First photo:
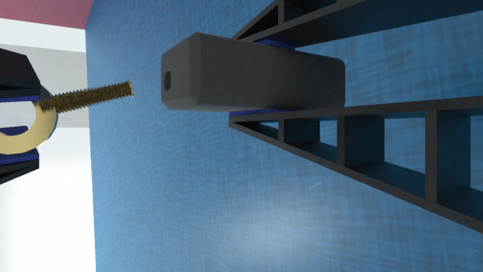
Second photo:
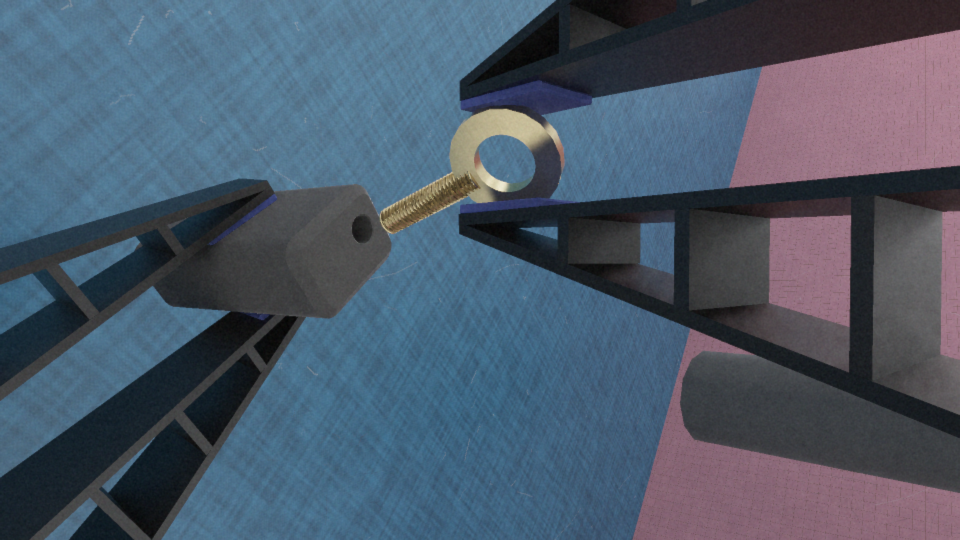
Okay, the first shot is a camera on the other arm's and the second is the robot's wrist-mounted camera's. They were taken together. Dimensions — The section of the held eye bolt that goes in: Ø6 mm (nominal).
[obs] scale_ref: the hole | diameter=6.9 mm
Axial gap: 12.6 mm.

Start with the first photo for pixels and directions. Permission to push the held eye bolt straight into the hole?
Not yet. Tilt the held eye bolt's rear end 17.3° up in the image and 10.3° towards the camera, pivoting on its tip. Shift the held eye bolt 3.3 mm up in the image and 3.9 mm away from the camera. Then push it straight in.
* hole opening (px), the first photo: (167, 80)
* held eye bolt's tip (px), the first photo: (131, 88)
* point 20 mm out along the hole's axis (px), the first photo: (104, 74)
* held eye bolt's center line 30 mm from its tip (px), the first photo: (22, 111)
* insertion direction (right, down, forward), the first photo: [0.84, 0.00, 0.54]
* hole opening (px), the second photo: (363, 229)
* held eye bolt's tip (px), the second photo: (388, 222)
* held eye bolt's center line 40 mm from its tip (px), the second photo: (538, 143)
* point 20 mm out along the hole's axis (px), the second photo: (428, 227)
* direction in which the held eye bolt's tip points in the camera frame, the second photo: [-0.78, 0.33, 0.53]
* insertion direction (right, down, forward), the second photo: [-0.83, -0.01, 0.56]
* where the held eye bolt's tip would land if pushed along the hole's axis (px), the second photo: (347, 223)
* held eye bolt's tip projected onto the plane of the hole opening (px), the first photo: (170, 91)
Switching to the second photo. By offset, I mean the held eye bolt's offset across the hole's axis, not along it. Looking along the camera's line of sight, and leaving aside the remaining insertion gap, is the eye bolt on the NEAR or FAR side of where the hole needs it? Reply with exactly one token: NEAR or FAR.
NEAR
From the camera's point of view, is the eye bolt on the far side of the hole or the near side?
The near side
